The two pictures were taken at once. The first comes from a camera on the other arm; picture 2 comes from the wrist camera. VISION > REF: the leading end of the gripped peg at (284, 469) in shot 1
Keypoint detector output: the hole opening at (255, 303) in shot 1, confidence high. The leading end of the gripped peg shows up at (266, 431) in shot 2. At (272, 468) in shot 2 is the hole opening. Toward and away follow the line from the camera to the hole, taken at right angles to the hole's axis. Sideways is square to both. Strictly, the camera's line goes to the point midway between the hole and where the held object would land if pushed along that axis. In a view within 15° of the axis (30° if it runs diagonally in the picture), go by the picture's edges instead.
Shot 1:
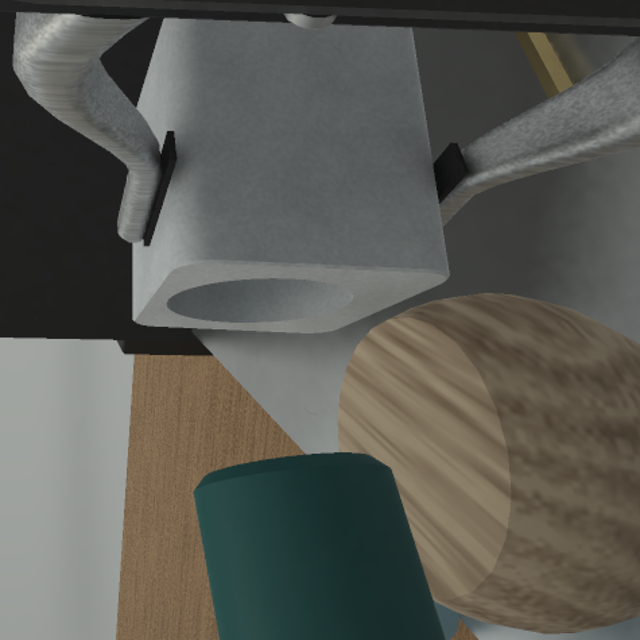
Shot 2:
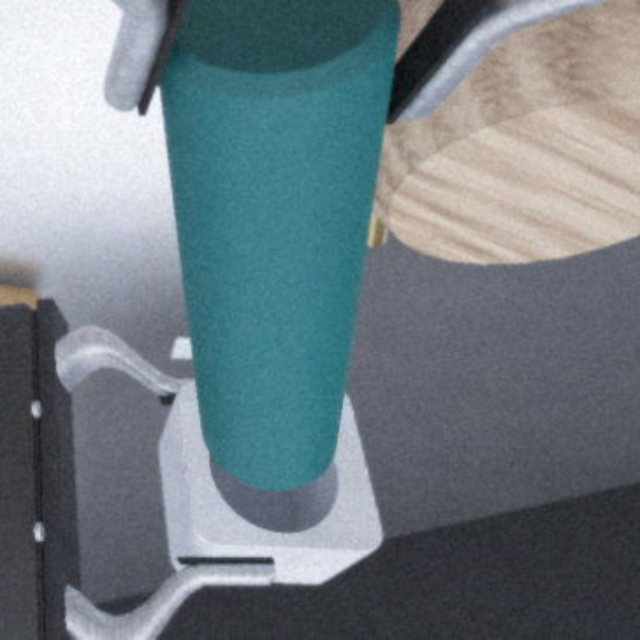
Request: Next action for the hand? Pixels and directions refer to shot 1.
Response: Swing the gripped peg's rear end 10° to the left and 7° further from the camera, pivoting on its tip. Move the gripped peg 2.9 mm to the left and 6.5 mm further from the camera. Then slide it straight in.
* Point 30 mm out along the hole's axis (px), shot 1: (265, 477)
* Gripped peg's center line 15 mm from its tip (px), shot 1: (310, 575)
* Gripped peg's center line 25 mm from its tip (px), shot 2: (267, 381)
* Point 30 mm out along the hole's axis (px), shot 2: (300, 432)
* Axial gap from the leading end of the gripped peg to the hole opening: 28.6 mm
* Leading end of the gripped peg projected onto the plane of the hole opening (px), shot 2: (243, 465)
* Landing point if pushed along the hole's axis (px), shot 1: (272, 293)

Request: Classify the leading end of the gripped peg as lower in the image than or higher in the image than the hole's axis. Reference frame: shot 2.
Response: Higher

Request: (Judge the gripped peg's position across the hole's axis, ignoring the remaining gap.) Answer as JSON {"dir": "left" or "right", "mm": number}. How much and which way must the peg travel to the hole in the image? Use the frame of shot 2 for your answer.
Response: {"dir": "right", "mm": 7.0}
